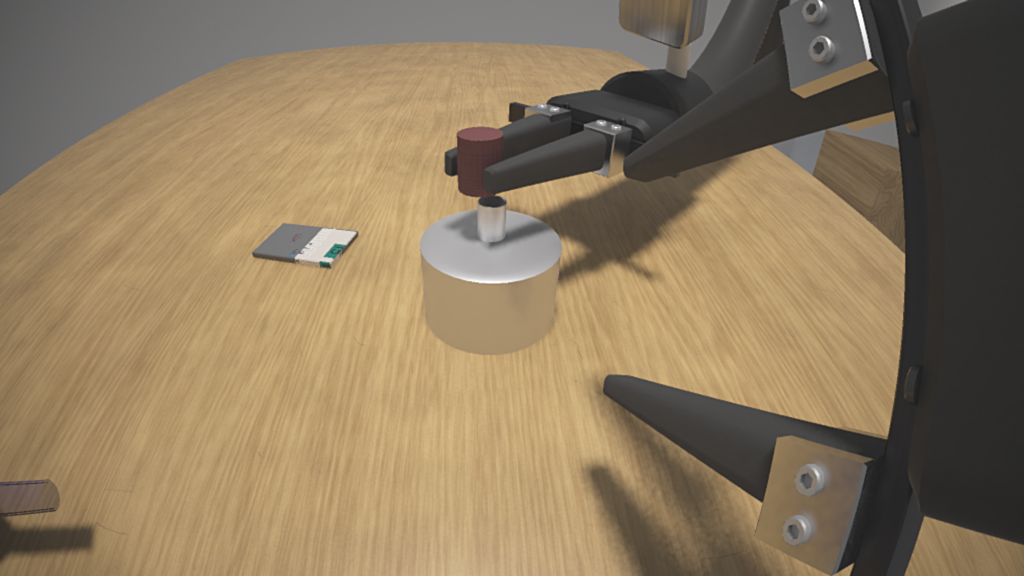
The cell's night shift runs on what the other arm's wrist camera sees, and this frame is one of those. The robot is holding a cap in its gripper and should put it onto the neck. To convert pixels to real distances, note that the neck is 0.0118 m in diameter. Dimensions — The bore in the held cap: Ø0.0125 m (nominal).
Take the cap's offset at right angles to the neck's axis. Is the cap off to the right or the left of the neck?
It's off to the left.
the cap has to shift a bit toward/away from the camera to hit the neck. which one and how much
toward, 2 mm
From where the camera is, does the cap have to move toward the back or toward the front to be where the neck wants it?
front
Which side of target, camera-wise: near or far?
Far.
